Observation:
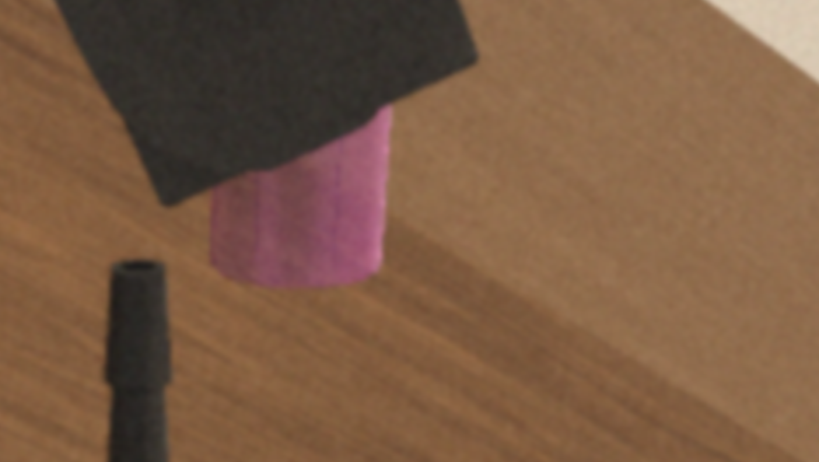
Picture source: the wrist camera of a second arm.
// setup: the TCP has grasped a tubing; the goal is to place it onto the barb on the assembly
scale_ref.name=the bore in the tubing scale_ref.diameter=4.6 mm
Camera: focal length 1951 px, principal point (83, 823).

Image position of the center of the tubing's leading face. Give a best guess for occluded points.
(294, 265)
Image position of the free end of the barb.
(138, 266)
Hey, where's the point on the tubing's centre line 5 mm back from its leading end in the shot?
(298, 178)
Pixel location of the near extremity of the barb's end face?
(137, 274)
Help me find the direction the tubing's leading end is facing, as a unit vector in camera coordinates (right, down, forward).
[0.01, 0.85, 0.53]
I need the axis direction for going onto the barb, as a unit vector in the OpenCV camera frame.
[0.01, 0.85, 0.53]
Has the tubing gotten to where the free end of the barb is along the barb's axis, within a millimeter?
yes
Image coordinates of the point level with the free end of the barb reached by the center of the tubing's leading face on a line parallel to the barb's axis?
(294, 268)
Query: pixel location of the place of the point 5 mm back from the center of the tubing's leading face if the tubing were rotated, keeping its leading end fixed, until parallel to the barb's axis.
(298, 178)
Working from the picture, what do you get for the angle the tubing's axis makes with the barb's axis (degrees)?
0°
